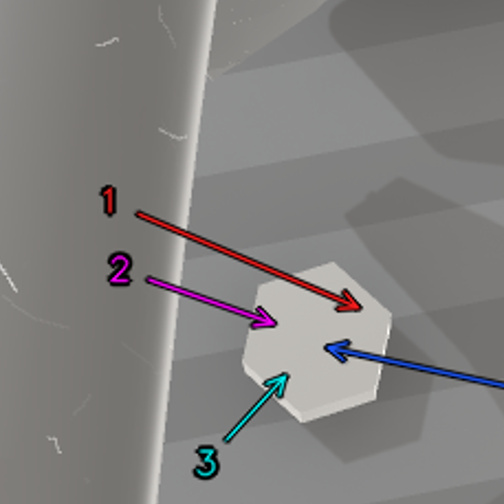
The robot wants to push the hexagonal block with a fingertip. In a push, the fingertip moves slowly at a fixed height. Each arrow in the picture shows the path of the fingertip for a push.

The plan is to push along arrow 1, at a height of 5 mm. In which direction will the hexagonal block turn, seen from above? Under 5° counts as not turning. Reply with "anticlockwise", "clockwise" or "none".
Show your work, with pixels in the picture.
The push goes from (138, 213) to (357, 307).
In the picture, it goes mostly right.
The center of mass is at (317, 343).
The push's line passes above the center of mass.
Pushing right, above the center of mass, turns it clockwise.
Answer: clockwise
